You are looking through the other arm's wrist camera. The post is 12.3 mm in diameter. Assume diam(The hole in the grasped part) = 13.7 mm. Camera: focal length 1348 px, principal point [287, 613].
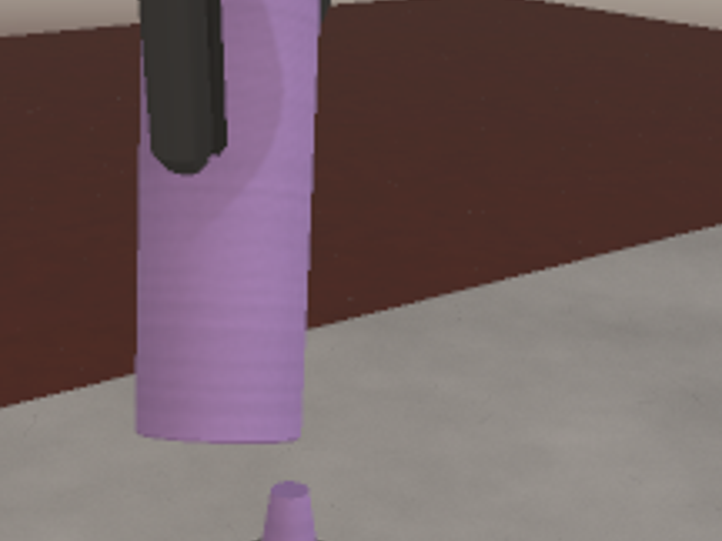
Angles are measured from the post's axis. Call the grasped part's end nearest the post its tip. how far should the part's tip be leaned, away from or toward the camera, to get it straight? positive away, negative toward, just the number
+19°
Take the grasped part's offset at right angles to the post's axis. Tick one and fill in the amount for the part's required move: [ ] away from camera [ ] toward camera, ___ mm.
Toward camera, 3.5 mm
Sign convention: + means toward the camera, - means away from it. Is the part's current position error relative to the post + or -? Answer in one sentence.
The error is -.
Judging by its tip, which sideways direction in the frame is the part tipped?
Left
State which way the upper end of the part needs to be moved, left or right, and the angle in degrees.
Left, 2 degrees
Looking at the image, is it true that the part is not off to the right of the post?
Yes
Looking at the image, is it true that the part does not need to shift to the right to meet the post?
No
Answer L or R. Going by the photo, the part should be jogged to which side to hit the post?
R
